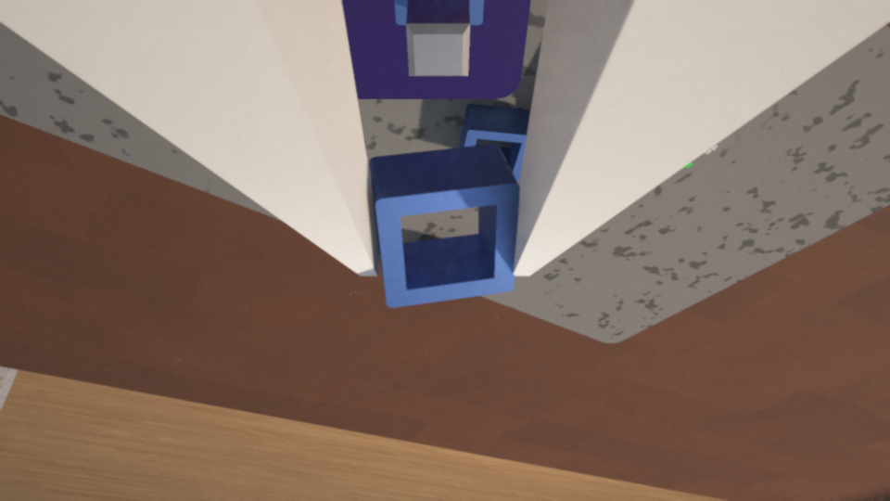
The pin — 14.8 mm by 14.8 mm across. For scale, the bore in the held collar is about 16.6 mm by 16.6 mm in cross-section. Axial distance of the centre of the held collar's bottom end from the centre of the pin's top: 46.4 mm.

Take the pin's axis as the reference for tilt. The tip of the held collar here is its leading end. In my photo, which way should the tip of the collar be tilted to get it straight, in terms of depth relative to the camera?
Toward the camera

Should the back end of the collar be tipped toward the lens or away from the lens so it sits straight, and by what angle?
Away from the lens, 16.0°

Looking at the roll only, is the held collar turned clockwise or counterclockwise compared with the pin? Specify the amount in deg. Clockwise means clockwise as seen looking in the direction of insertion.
0.0°

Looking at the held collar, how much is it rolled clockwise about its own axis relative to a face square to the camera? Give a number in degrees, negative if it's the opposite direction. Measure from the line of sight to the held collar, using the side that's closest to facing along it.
11.8

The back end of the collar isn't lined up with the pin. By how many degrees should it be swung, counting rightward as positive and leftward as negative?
-9.8°

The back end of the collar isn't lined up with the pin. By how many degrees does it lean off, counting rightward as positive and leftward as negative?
+9.8°

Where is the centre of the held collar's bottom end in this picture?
(436, 204)

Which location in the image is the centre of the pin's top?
(438, 55)

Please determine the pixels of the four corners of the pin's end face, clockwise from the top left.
(413, 34), (462, 34), (461, 74), (415, 74)

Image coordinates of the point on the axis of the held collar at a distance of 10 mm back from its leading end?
(445, 235)

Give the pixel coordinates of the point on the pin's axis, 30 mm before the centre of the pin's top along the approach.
(437, 144)

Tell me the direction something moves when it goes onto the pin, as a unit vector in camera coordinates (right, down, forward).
[0.00, -0.81, 0.59]

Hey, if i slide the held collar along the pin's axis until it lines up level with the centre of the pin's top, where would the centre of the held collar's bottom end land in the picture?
(438, 55)

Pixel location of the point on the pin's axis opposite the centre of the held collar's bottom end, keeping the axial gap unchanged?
(436, 204)
